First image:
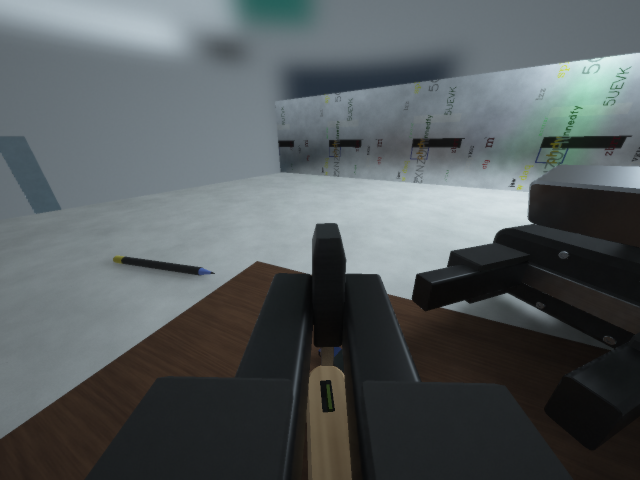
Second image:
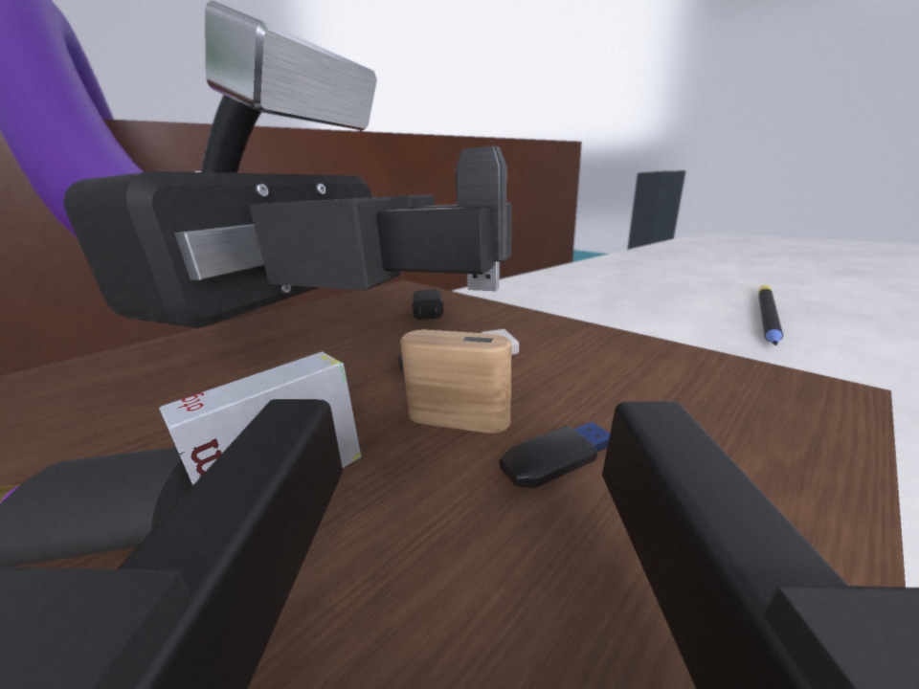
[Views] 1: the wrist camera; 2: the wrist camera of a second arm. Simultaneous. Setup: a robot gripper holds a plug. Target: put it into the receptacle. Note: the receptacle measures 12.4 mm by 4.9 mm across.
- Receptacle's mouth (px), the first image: (327, 395)
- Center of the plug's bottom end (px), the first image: (326, 351)
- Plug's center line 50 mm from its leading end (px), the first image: (327, 230)
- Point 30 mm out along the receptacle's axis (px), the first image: (327, 343)
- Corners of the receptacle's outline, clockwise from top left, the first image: (319, 380), (331, 379), (335, 411), (322, 412)
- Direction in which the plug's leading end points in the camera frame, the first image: [0.00, 0.91, 0.41]
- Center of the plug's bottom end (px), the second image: (483, 289)
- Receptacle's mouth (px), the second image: (477, 339)
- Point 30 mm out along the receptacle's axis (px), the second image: (475, 269)
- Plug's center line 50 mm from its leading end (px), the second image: (480, 148)
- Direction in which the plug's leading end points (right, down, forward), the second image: [0.04, 0.92, 0.40]
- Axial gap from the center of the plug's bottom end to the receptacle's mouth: 22 mm
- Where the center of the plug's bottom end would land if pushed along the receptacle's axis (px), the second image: (484, 340)
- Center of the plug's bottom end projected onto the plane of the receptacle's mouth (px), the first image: (326, 388)

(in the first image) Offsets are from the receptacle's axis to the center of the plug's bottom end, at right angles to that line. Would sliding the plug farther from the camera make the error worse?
Yes

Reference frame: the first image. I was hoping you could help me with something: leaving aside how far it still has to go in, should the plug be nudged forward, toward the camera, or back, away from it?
forward

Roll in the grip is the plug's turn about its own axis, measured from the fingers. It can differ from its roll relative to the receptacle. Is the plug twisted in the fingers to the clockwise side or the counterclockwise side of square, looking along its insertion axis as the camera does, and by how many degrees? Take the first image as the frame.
the counterclockwise side, 3 degrees

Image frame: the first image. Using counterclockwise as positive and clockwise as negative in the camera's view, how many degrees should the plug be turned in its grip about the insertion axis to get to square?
-3°

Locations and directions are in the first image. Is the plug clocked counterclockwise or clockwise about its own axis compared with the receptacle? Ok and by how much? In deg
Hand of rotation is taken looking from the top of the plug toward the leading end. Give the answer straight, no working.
Clockwise, 3°

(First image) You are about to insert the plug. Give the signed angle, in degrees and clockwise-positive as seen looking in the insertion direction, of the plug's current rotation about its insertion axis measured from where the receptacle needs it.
+3°
